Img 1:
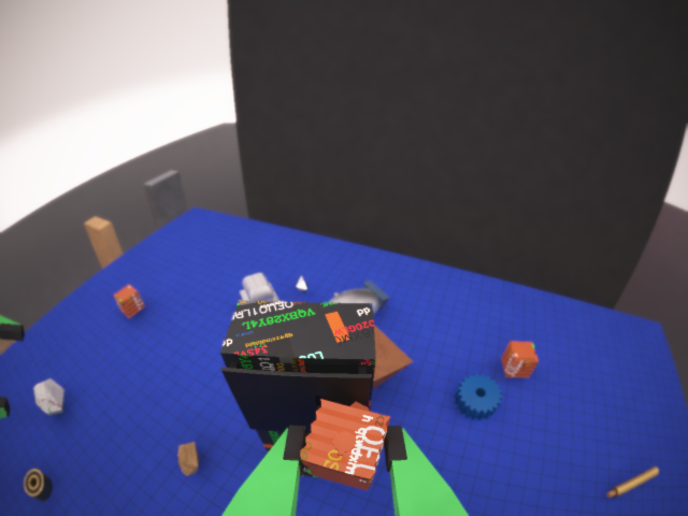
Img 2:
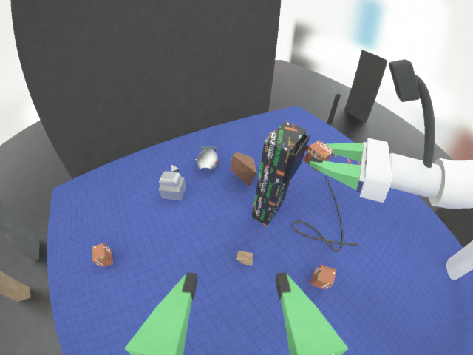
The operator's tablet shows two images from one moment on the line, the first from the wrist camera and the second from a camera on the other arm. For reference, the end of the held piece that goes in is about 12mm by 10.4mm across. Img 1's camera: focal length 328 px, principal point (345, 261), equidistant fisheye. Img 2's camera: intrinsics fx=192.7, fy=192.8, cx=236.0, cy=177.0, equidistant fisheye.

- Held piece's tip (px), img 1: (359, 405)
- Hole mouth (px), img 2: (303, 151)
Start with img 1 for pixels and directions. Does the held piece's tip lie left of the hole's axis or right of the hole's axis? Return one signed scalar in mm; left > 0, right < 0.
-15.6
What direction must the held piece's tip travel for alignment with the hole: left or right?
Left
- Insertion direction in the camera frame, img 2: [-0.82, -0.43, 0.38]
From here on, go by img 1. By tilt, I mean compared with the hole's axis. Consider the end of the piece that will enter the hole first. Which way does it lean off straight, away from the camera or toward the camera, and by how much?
Toward the camera, 5°
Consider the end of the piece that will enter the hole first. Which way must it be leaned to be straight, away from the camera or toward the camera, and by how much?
Away from the camera, 5°
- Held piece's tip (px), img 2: (307, 147)
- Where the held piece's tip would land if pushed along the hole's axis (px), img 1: (359, 403)
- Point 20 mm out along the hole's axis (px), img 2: (316, 157)
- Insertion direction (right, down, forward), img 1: [0.01, -0.58, 0.81]
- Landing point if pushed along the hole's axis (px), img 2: (306, 146)
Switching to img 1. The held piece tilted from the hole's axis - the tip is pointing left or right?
Right
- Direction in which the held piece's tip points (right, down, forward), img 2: [-0.63, -0.62, 0.47]
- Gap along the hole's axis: 1.0 mm
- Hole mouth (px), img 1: (324, 402)
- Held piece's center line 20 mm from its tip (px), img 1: (346, 446)
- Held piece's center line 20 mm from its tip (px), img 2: (317, 155)
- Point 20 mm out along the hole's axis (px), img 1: (321, 443)
